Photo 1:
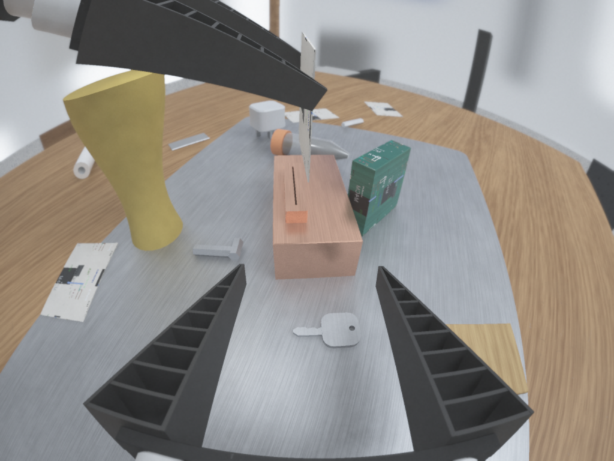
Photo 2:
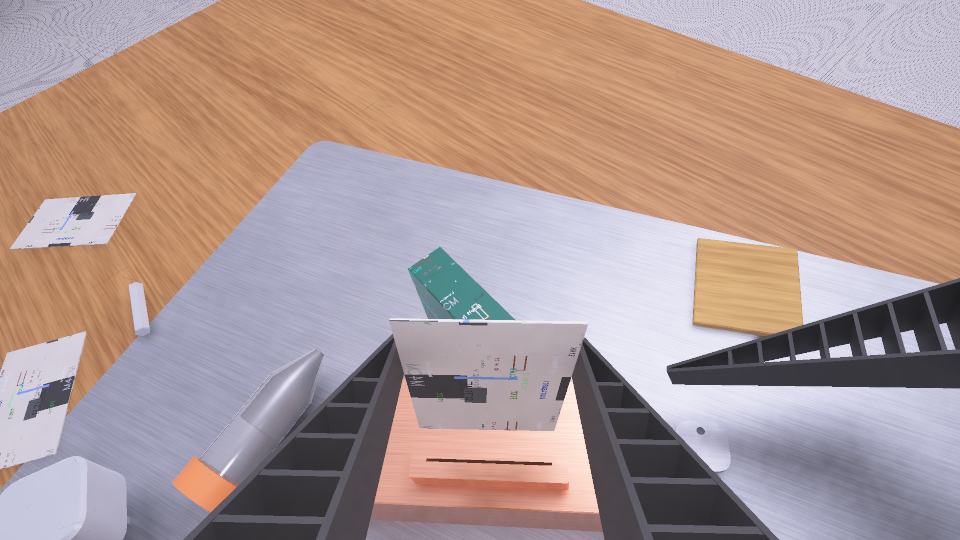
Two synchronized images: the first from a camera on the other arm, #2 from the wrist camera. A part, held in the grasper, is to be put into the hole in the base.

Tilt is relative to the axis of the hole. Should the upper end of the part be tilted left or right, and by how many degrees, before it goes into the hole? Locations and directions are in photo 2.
Left, 7 degrees

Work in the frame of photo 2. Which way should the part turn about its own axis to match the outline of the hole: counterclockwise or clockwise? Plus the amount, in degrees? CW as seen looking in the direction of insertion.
clockwise, 3 degrees

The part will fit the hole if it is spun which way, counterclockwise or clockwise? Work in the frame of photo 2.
clockwise

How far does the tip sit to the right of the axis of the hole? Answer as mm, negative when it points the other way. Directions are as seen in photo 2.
+4.3

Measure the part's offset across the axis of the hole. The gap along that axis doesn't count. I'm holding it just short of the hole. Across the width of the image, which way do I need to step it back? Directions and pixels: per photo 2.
To the left.

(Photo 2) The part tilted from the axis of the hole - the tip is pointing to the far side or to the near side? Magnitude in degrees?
far side, 3 degrees

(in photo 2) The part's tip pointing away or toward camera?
away

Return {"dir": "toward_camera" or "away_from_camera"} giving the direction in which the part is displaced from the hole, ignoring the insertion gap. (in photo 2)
{"dir": "away_from_camera"}

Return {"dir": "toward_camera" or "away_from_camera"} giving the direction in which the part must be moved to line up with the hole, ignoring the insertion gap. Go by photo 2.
{"dir": "toward_camera"}
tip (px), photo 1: [303, 158]
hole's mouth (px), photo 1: [294, 183]
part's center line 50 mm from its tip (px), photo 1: [305, 94]
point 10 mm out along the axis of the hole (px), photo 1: [294, 172]
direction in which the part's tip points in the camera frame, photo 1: [-0.03, 0.65, 0.76]
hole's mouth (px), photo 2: [487, 461]
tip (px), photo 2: [486, 428]
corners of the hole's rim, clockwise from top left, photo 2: [428, 458], [549, 462], [549, 465], [428, 461]
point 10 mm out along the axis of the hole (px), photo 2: [485, 454]
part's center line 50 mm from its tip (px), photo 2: [487, 376]
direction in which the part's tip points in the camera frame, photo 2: [0.01, 0.58, 0.81]
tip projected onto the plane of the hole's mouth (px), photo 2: [493, 447]
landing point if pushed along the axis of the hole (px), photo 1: [302, 184]
